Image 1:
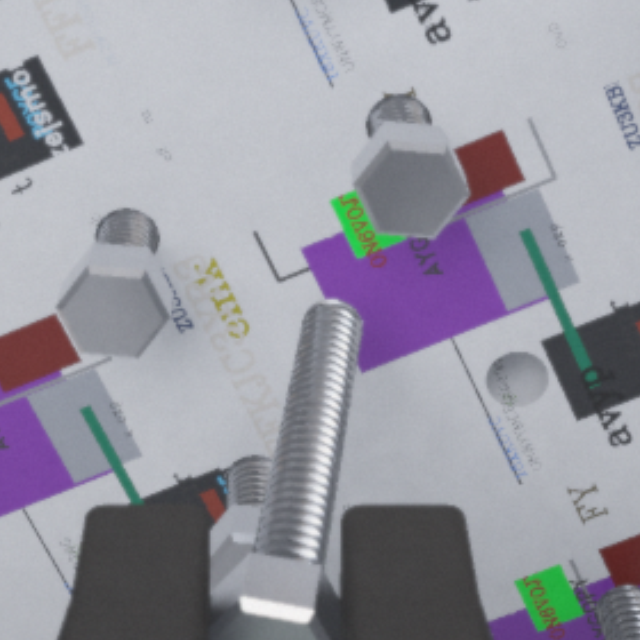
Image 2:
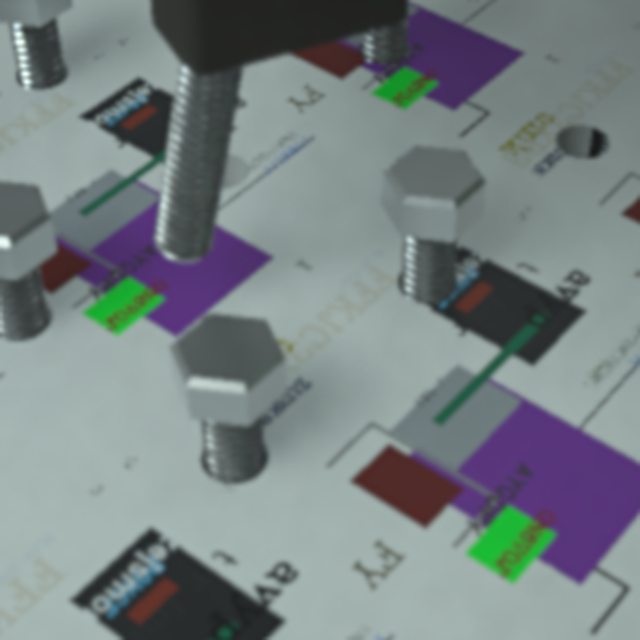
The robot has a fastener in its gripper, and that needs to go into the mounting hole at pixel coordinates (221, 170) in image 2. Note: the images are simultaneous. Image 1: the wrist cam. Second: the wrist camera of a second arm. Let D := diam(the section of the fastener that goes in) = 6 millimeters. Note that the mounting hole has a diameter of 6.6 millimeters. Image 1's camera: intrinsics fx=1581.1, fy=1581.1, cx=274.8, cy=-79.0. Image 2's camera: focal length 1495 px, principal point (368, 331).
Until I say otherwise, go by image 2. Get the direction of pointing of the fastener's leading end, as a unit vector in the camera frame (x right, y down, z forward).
[-0.20, 0.63, 0.75]

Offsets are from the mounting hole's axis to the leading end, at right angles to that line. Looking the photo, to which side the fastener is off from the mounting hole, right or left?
Left

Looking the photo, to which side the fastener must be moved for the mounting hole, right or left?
Right

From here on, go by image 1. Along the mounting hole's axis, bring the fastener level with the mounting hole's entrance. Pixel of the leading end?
(329, 273)

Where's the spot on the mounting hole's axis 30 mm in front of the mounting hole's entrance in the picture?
(568, 569)

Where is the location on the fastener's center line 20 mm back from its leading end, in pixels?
(305, 467)

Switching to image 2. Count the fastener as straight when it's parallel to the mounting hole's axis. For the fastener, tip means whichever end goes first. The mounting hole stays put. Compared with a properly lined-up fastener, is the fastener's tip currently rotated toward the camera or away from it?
The tip is rotated 6° away from the camera.

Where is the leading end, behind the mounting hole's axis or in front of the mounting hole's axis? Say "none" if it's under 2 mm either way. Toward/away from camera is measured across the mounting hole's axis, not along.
In front

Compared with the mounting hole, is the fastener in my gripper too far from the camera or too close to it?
It's too close to the camera.

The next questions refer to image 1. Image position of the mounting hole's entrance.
(517, 379)

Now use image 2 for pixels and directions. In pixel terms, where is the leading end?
(183, 242)

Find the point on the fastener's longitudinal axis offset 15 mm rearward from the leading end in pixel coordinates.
(200, 135)

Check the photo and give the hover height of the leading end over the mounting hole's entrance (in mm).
9.8

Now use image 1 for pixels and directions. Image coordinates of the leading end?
(333, 322)

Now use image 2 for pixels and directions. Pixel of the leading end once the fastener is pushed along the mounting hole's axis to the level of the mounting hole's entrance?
(189, 310)

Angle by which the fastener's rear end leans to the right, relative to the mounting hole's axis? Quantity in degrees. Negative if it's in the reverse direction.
+10

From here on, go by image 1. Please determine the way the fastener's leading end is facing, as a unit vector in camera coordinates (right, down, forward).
[0.15, -0.39, 0.91]

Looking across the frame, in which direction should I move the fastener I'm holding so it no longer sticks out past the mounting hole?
To the right.

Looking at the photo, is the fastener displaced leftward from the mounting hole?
Yes
